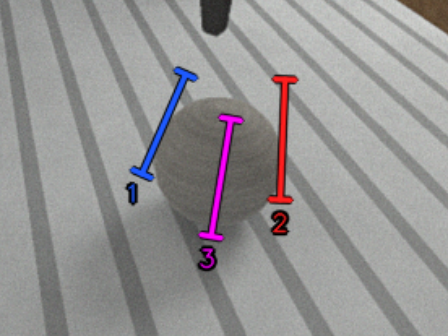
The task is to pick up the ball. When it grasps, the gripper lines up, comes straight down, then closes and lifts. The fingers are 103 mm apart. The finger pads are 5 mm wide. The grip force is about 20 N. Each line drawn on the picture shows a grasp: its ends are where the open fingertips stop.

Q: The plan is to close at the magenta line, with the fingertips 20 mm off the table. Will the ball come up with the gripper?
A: Yes.
